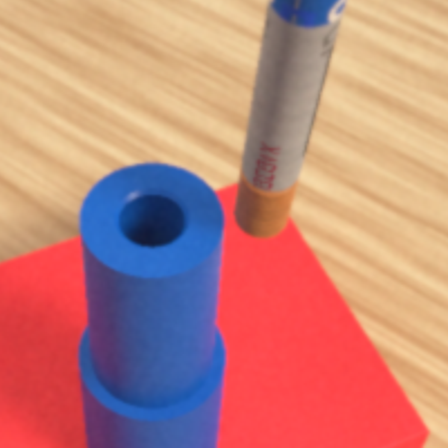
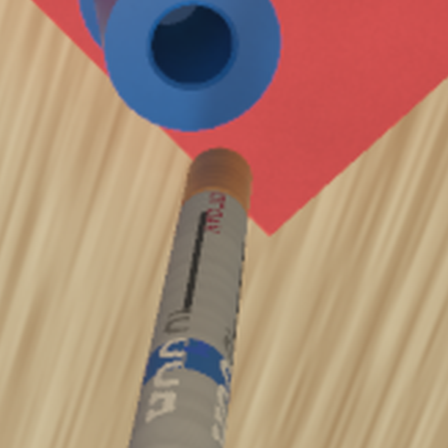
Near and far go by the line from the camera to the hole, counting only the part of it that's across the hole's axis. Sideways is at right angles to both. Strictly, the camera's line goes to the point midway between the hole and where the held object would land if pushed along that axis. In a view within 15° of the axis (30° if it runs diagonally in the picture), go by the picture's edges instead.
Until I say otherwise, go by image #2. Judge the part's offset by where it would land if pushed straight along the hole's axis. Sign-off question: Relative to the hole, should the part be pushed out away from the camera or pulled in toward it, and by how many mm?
In toward the camera, 13.8 mm

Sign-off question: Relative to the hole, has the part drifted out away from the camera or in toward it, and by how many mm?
Out away from the camera, 13.8 mm

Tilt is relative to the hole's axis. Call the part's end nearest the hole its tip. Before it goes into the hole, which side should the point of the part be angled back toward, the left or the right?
It should be angled back toward the left.

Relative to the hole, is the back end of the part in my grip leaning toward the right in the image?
No
